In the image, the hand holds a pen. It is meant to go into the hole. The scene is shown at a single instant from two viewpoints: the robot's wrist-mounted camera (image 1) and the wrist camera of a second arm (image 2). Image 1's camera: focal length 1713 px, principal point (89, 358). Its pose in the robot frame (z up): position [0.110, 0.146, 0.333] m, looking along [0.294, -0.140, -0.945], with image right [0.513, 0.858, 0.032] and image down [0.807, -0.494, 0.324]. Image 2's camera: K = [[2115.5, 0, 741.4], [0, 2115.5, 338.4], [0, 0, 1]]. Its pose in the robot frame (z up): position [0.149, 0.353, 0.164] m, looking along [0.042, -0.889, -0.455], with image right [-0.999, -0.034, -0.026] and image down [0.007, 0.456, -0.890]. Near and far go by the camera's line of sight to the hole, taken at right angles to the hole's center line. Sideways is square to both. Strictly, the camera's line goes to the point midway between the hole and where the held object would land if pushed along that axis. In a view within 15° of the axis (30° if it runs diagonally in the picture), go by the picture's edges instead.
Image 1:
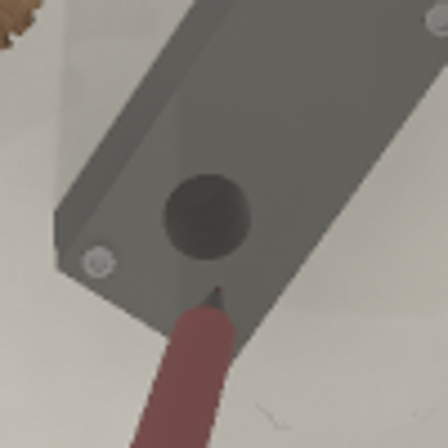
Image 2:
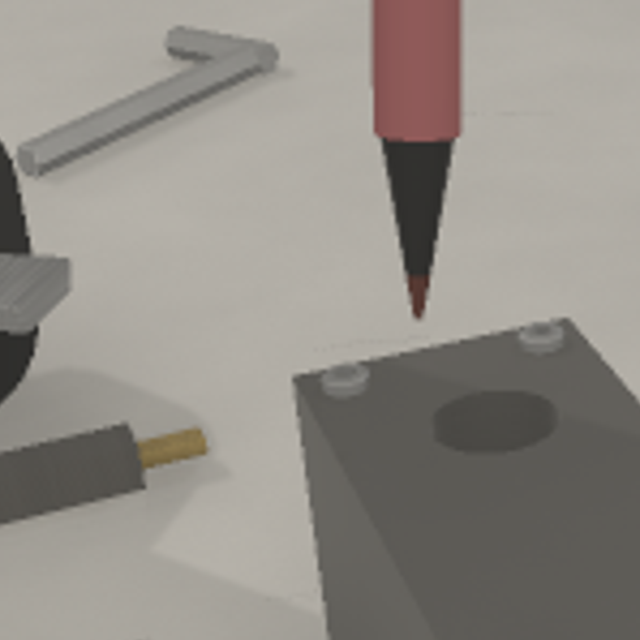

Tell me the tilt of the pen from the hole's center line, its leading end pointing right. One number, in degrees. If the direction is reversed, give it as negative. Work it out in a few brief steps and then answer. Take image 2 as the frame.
Leading end at (418, 319)
30 mm back along its center line: (417, 67)
If it were straight, that would be at (392, 80)
The difference has a component of 25.1 px right
At about 8.89 px/mm, that's 25.1 / 8.89 = 2.8 mm
Its tail end leans asin(2.8 / 30) = 5° that way, so its leading end points left
Final answer: -5

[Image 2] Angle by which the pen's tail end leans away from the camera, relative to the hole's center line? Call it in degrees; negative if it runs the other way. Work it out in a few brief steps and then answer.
If it were straight, the pen would be seen about 64° from end-on
It's seen about 75° from end-on
Its tail end leans 75 - 64 = 11° away from the camera, so its leading end points towards the camera
Final answer: 11

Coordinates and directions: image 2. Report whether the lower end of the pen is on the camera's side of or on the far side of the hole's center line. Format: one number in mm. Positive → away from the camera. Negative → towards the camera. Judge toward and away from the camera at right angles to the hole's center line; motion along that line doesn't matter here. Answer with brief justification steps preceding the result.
Image 2: leading end at (418, 319), hole at (494, 421)
Image 1: leading end at (218, 288), hole at (207, 217)
Let g be the gap along the axis, d the offset away from image 2's camera, and s the offset to the right in image 2
s ≈ -7.8 mm
In image 2 it looks 12.9 mm out along the axis: 0.88 g + 0.48 d + 0.01 s = 12.9
In image 1 it looks -2.7 mm across the axis (right is positive): -0.94 d - 0.34 s = -2.7
Solving: g = 11.6 mm, d = 5.7 mm
Final answer: 5.7

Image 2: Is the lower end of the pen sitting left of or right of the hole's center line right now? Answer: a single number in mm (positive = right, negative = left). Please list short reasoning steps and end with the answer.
Leading end at (418, 319), hole at (494, 421)
Gap along the axis ≈ 11.6 mm
Pushed straight in, it lands at (427, 404)
Its miss has a component of 65.1 px left
Scale that way ≈ 8.38 px/mm
Offset = 65.1 / 8.38 = 7.8 mm
Final answer: -7.8

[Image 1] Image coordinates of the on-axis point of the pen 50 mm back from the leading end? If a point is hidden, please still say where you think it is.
(182, 405)

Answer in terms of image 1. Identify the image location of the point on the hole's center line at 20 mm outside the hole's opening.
(219, 247)

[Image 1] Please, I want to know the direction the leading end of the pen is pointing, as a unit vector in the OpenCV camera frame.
[0.17, -0.37, 0.91]

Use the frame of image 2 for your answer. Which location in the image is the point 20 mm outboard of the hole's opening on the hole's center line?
(480, 269)

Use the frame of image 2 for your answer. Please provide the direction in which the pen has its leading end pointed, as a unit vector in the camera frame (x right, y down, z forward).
[-0.04, 0.96, 0.26]

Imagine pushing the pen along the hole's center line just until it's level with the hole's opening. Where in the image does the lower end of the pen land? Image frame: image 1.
(211, 270)

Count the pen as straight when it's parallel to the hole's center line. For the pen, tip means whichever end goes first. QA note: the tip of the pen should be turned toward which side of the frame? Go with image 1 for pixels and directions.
Left

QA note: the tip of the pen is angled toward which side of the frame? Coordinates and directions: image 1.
Right
